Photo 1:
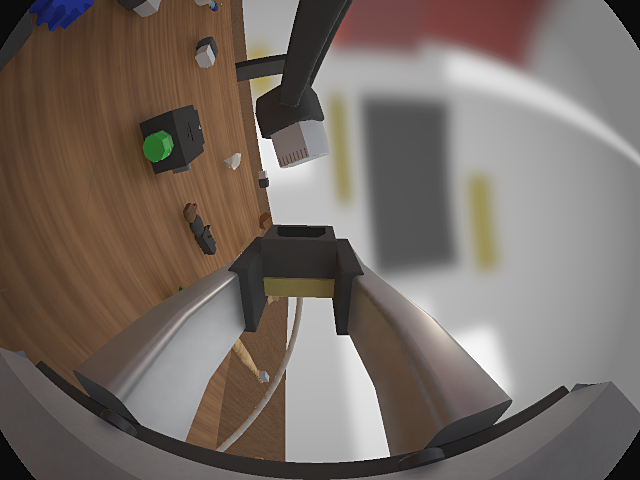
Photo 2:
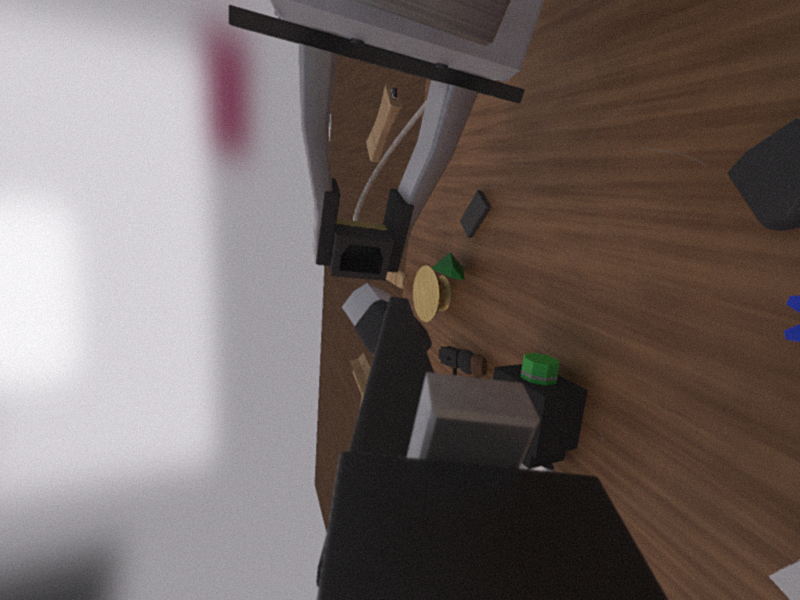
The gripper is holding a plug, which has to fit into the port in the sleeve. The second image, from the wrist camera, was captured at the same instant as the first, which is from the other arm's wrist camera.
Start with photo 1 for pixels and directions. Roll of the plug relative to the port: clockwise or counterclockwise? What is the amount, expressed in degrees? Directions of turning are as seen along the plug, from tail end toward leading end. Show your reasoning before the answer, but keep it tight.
Across its leading end, its midline runs from [284, 168] to [324, 153]
Matched to the port, that would run from [279, 168] to [327, 154]
So it's rolled about 28° clockwise
=> clockwise, 28°

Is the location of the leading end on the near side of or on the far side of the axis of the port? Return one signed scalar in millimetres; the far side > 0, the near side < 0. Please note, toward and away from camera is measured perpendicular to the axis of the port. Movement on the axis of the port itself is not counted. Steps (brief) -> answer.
Photo 1: leading end at [303, 161], port at [300, 231]
Photo 2: leading end at [368, 300], port at [362, 259]
Let g be the gap along the axis, d the offset away from photo 1's camera, and s the offset to the right in photo 1
s ≈ 0.8 mm
In photo 1 it looks 29.9 mm out along the axis: 0.96 g + 0.29 d = 29.9
In photo 2 it looks 18.1 mm out along the axis: 0.44 g + 0.82 d - 0.36 s = 18.1
Solving: g = 29.1 mm, d = 6.8 mm
=> 6.8

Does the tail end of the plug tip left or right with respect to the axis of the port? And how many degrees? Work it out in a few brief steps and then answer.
Leading end at [303, 161]
20 mm back along its center line: [290, 118]
If it were straight, that would be at [304, 115]
The difference has a component of 14.3 px left
At about 2.36 px/mm, that's 14.3 / 2.36 = 6.1 mm
Its tail end leans asin(6.1 / 20) = 18° that way, so its leading end points right
=> left, 18°

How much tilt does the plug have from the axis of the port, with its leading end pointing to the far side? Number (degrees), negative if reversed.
-5
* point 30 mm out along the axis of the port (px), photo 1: [301, 159]
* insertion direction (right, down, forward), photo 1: [-0.03, 0.95, 0.32]
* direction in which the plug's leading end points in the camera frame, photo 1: [0.28, 0.93, 0.24]
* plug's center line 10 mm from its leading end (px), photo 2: [378, 314]
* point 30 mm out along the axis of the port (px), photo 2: [372, 288]
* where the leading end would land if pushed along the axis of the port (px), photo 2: [359, 271]
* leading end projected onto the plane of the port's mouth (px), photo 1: [302, 227]

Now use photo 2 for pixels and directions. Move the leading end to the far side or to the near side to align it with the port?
near side

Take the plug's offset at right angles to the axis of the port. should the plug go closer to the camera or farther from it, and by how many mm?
closer to the camera, 5.8 mm

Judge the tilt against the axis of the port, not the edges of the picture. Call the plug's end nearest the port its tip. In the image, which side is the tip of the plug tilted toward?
Left

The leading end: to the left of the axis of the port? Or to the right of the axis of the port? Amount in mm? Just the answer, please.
left, 3.4 mm
